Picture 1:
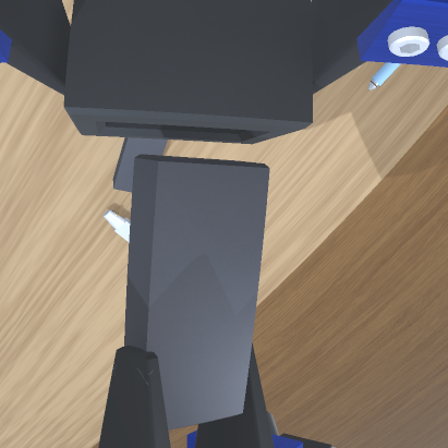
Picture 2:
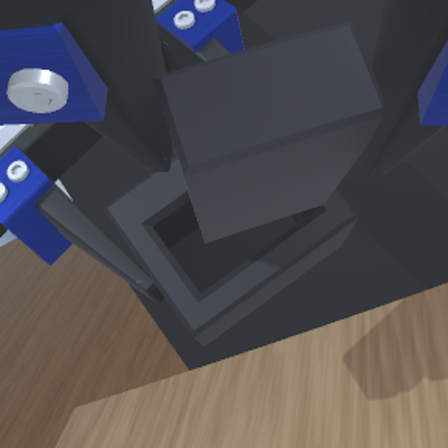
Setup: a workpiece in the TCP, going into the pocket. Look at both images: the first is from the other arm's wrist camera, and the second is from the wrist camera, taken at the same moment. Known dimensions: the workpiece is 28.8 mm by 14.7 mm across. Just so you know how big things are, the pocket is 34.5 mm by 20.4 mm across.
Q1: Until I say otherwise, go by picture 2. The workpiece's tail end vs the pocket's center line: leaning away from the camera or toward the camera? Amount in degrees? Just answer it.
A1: toward, 5.1°

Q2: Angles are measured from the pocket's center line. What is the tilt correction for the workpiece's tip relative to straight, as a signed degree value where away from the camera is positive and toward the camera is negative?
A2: -5.1°
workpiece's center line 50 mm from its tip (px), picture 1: (187, 355)
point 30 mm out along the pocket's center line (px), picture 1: (173, 260)
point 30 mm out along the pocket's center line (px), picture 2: (229, 177)
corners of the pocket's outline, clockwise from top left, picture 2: (151, 225), (266, 144), (316, 208), (199, 292)
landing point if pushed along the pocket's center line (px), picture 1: (203, 134)
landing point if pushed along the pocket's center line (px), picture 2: (254, 201)
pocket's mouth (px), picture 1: (177, 132)

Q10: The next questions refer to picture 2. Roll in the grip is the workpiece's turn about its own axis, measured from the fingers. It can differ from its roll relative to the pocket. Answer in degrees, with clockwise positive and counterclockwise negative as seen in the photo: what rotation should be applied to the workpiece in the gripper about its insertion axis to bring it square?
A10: +19.9°
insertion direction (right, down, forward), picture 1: [0.04, -1.00, 0.04]
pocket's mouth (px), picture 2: (233, 216)

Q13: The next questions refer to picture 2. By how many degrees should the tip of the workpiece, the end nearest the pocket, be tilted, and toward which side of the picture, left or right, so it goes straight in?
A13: 1.6° to the right

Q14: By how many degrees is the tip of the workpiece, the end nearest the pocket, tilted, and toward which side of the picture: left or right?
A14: 1.6° to the left
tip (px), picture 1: (202, 158)
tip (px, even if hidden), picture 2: (254, 194)
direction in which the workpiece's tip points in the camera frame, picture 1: [0.08, -1.00, -0.04]

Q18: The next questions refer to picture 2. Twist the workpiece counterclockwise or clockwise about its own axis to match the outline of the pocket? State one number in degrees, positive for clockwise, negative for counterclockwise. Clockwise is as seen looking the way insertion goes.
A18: -17.5

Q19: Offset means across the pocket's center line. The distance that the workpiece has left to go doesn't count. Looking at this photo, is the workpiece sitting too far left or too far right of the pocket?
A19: It's sitting too far right.

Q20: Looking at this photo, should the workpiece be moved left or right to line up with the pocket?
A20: It should be moved left.

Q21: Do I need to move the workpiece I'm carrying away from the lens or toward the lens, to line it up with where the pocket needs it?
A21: I need to move it toward the lens.

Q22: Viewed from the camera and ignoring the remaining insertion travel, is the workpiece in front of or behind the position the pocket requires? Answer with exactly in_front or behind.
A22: behind
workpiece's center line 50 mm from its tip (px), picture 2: (265, 131)
